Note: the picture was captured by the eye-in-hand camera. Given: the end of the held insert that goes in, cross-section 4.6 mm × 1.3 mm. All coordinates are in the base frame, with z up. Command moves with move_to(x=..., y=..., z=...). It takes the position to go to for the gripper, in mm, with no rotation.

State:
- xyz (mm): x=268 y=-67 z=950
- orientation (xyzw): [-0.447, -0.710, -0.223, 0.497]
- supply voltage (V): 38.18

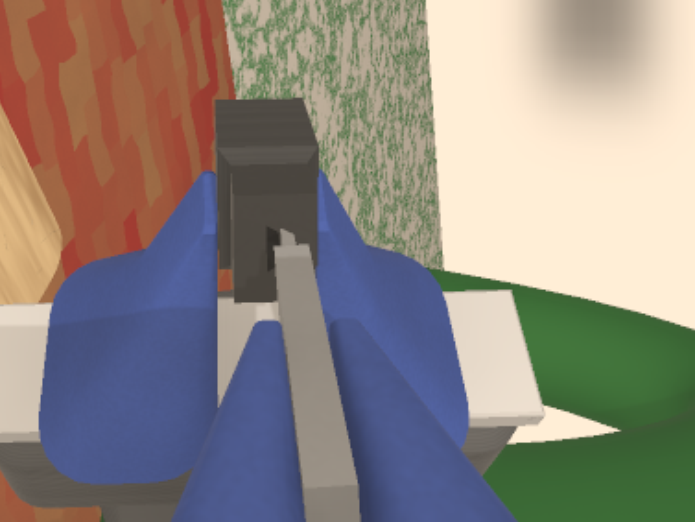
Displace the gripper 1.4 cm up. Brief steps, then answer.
Now at x=268 y=-67 z=950
Move by x=0 y=0 z=14
x: 268 + 0 = 268
y: -67 + 0 = -67
z: 950 + 14 = 964
So: move_to(x=268, y=-67, z=964)
